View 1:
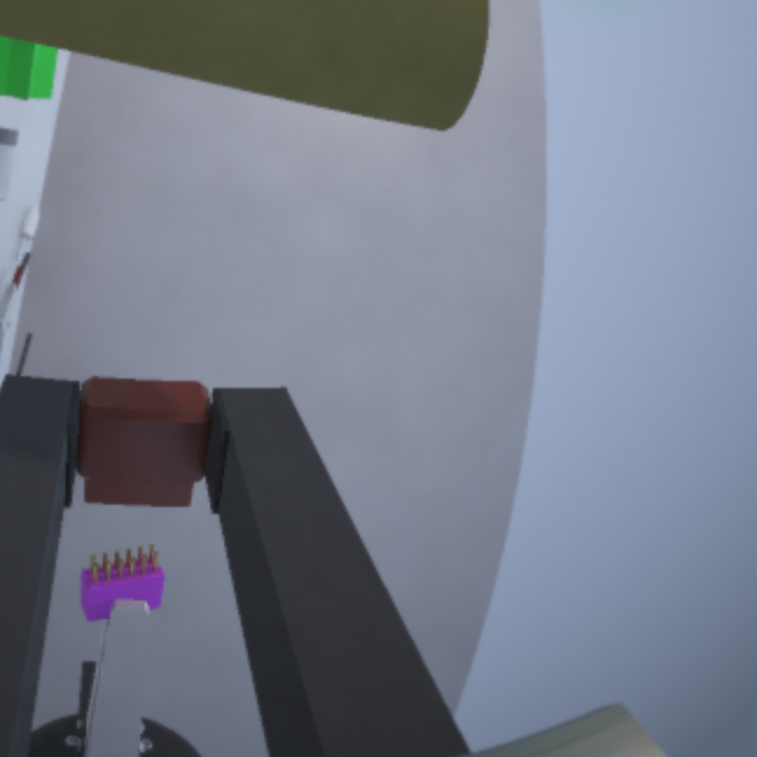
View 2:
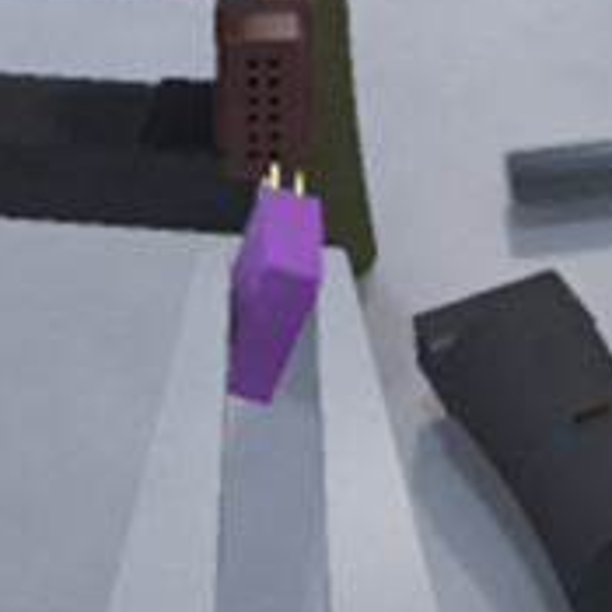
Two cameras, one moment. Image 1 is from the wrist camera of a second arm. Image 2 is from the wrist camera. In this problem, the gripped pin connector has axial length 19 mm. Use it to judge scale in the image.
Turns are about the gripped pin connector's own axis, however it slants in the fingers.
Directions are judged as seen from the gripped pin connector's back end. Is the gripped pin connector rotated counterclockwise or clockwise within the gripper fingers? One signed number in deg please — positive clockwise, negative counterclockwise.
19
